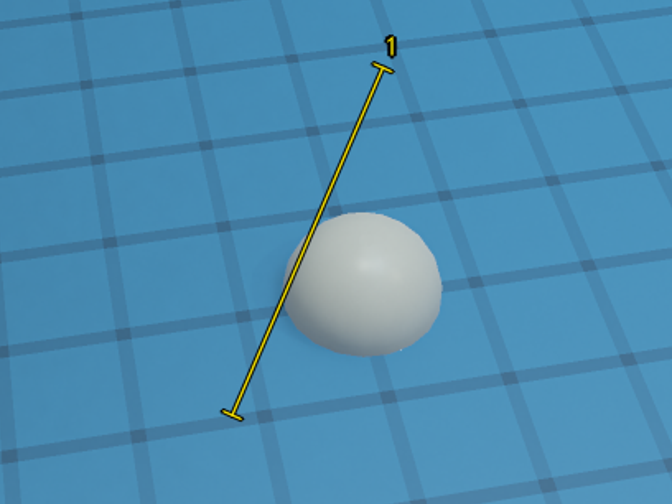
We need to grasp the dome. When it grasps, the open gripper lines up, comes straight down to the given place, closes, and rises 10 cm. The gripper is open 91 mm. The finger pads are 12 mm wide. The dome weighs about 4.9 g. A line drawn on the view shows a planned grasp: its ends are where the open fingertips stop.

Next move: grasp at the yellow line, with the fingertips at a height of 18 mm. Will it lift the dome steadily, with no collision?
No
